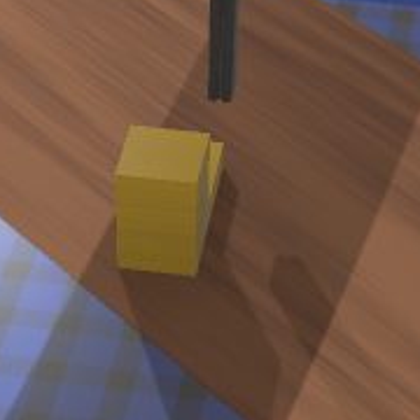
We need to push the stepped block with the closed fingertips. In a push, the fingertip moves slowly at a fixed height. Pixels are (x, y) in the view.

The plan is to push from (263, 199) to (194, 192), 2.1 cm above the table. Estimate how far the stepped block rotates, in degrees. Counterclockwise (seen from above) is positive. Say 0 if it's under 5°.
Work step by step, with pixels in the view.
In the view, it goes mostly left.
The center of mass is at (167, 195). Projected to the push's height, it's at (167, 189).
The push's line passes through the center of mass.
Pushing left, through the center of mass, slides it with almost no turn.
Answer: 0
